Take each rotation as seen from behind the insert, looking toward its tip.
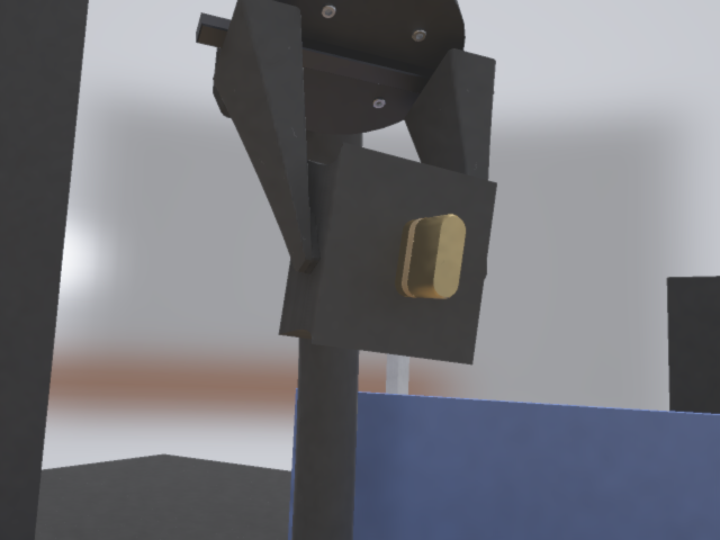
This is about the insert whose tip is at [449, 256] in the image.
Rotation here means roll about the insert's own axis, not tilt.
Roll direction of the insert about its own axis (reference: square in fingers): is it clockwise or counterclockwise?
Counterclockwise

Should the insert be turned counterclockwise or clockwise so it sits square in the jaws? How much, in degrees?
Clockwise, 4 deg
